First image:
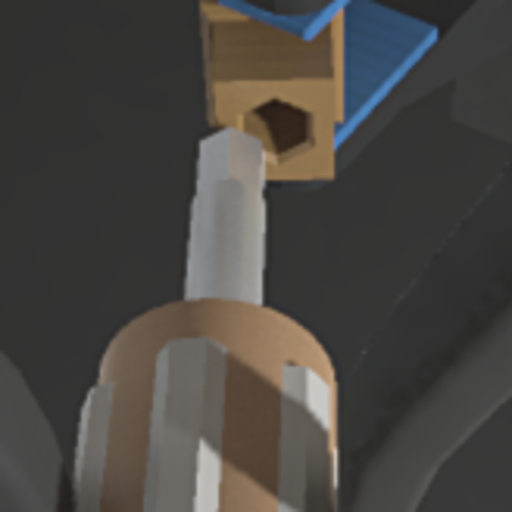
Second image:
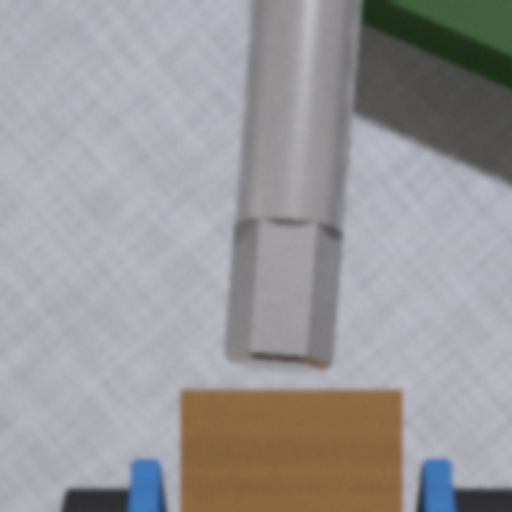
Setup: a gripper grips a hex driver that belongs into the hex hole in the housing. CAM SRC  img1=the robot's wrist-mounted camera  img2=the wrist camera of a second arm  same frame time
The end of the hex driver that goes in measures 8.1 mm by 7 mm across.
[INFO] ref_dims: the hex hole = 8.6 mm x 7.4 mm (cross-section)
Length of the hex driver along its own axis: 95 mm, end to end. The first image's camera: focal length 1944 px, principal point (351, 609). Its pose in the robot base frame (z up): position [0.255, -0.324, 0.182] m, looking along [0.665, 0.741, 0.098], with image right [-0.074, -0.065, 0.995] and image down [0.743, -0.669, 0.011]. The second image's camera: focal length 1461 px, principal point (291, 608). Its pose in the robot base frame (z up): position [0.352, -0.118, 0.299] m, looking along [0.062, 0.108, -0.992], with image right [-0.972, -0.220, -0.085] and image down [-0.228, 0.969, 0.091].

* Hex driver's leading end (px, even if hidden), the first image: (232, 153)
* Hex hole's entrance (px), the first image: (275, 131)
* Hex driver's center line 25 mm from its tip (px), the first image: (223, 298)
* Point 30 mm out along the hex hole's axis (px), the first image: (281, 321)
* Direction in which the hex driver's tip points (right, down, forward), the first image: [0.00, -0.77, 0.64]
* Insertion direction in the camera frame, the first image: [-0.04, -0.82, 0.58]
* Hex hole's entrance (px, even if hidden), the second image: (291, 394)
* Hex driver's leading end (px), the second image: (278, 366)
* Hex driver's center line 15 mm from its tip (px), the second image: (293, 161)
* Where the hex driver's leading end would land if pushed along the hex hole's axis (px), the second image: (278, 398)
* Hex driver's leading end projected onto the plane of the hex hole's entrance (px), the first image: (232, 139)

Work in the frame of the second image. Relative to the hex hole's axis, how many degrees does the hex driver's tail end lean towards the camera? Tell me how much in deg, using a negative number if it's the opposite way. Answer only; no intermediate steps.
-2

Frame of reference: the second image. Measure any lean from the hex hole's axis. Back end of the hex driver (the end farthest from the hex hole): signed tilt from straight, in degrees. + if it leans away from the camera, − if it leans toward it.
2°

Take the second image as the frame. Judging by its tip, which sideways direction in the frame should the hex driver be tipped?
Right

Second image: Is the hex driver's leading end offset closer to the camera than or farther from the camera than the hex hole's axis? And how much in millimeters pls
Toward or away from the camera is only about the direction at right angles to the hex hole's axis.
5 mm farther

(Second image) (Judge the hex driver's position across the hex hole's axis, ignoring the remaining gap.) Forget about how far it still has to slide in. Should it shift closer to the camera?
Yes
